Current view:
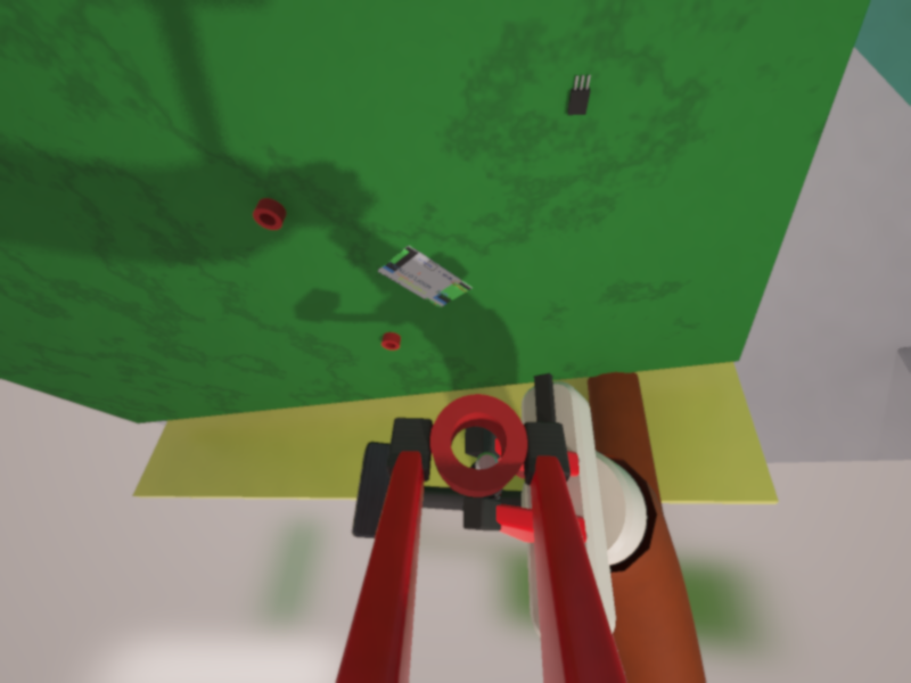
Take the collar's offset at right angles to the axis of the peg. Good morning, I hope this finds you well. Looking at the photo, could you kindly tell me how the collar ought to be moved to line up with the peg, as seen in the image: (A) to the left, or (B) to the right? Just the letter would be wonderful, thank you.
B
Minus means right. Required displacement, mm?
-3 mm
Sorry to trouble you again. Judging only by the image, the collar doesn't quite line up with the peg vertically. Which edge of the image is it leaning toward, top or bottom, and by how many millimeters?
Top, 2 mm
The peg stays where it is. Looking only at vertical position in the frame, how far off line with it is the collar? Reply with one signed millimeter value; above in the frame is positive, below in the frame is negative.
+2 mm
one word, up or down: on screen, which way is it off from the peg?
up
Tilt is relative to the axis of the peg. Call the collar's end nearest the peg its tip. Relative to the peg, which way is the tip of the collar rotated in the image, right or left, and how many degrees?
Left, 3 degrees
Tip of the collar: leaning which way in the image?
Left
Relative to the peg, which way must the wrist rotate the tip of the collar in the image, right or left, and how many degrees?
Right, 3 degrees
